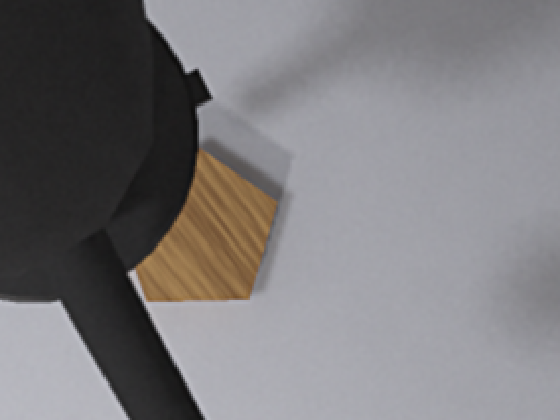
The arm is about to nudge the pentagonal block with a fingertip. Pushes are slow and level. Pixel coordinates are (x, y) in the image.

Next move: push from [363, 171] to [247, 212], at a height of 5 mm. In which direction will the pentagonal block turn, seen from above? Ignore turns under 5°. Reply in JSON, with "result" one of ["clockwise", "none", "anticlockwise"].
{"result": "none"}
